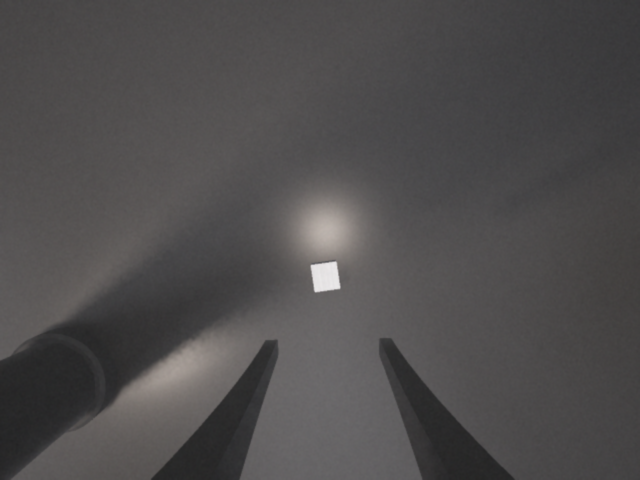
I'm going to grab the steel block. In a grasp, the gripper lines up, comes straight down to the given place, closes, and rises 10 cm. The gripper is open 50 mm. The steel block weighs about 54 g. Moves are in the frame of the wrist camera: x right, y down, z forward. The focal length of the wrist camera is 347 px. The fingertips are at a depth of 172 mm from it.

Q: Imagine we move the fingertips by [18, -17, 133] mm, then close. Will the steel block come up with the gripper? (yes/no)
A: no

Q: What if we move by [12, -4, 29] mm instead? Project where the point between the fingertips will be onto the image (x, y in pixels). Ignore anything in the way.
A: [348, 324]

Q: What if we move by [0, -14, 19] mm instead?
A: [327, 309]

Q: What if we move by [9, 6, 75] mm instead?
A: [338, 322]

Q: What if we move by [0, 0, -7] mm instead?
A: [328, 351]

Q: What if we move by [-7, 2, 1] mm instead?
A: [314, 350]

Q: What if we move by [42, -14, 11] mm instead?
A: [406, 313]

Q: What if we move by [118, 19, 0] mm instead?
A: [565, 383]

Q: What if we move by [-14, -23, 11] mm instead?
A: [300, 297]
